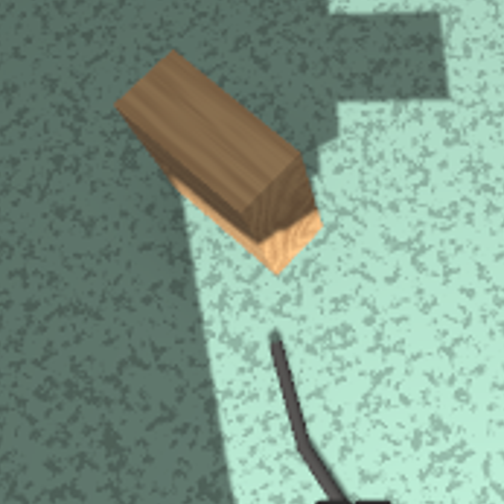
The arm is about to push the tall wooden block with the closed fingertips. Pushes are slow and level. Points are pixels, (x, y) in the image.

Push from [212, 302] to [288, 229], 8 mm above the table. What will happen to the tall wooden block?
It slides, and turns counterclockwise by about 30° (seen from above).
